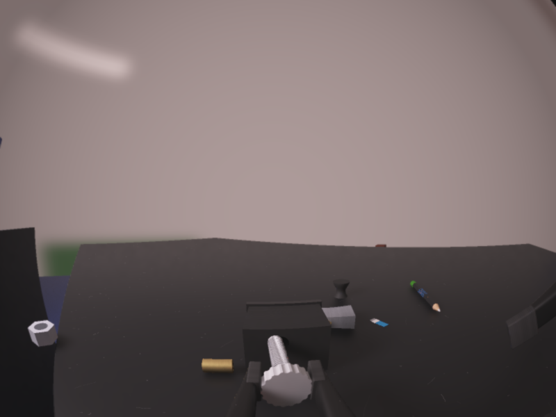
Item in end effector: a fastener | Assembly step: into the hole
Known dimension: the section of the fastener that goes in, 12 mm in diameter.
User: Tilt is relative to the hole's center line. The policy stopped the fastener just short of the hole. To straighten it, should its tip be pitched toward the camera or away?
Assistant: Its tip should be pitched toward the camera.
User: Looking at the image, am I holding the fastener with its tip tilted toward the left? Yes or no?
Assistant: Yes
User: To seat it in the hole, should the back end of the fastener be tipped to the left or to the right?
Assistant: left
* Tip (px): [275, 341]
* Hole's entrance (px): [280, 343]
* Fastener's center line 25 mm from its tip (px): [279, 358]
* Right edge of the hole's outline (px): [289, 342]
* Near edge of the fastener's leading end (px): [274, 335]
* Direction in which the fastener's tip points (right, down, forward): [-0.10, 0.08, 0.99]
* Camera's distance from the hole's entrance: 18.2 cm
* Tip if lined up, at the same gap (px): [280, 343]
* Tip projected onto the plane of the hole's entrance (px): [275, 341]
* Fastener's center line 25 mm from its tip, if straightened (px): [275, 359]
